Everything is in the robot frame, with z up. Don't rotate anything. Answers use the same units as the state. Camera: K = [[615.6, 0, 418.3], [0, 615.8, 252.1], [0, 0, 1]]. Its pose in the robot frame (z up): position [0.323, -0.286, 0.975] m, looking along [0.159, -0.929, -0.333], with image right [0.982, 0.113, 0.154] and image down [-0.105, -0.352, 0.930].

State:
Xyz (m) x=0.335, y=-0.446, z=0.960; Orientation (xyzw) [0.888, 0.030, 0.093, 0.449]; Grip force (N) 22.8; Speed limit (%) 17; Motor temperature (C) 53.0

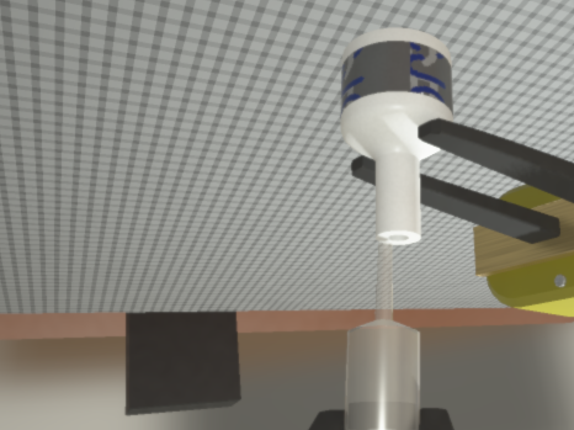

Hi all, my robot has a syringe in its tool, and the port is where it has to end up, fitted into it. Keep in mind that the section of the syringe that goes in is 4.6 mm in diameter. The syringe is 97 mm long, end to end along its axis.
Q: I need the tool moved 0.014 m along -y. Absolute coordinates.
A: x=0.335, y=-0.460, z=0.960
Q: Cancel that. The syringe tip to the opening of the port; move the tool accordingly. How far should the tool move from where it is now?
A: x=0.003, y=0.003, z=0.000
